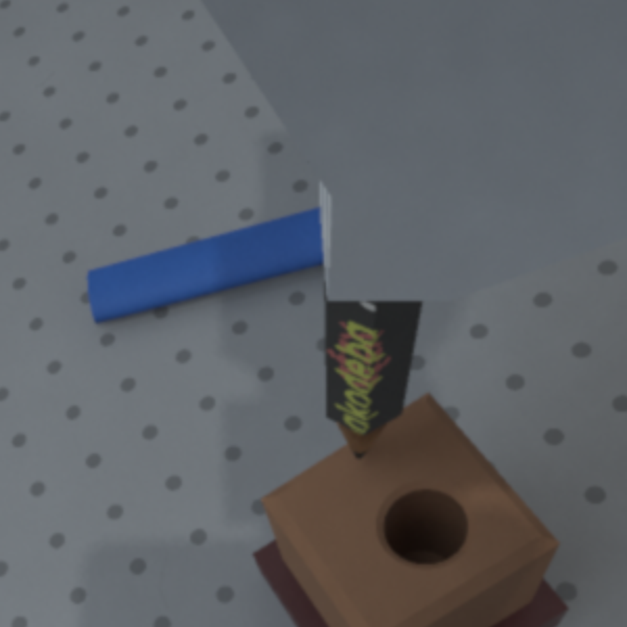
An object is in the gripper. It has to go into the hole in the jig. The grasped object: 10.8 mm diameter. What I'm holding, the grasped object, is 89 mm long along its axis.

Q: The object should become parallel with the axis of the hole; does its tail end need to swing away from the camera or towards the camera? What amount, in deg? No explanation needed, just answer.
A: 4° away
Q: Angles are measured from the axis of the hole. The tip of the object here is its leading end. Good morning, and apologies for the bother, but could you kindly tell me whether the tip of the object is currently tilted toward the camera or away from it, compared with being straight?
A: Away
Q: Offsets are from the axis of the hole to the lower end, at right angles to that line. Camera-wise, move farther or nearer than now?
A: Nearer
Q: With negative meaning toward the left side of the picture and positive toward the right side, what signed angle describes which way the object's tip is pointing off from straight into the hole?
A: -4°
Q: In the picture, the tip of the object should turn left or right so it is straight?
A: right
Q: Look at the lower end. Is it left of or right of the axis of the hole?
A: Left
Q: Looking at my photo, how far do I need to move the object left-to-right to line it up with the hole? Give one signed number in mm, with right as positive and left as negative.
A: +9.3 mm
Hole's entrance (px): (425, 523)
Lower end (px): (359, 455)
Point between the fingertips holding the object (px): (372, 165)
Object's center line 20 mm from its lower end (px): (363, 392)
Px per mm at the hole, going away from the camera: 6.5
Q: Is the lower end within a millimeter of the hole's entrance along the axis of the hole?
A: Yes
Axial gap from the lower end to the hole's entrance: 0.2 mm
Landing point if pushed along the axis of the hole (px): (359, 456)
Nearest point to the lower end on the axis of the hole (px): (425, 523)
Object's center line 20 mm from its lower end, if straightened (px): (352, 383)
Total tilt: 6°
